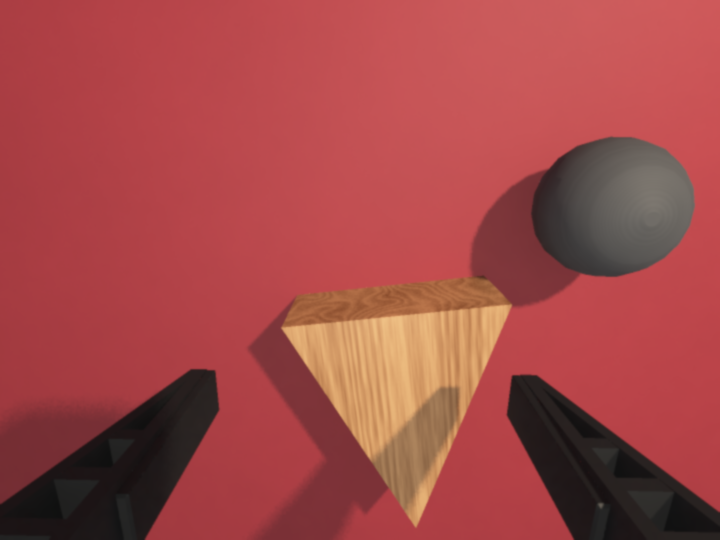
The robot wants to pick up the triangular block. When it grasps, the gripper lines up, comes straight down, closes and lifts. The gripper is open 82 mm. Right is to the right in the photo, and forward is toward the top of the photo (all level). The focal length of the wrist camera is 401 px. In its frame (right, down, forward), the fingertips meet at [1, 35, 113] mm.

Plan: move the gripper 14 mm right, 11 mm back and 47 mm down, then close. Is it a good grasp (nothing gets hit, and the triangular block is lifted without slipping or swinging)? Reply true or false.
true

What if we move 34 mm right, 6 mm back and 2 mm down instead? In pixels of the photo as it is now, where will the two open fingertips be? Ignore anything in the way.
[340, 406] and [623, 411]

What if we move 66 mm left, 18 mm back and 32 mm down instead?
[77, 382] and [295, 386]

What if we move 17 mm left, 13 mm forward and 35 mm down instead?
[203, 303] and [432, 307]
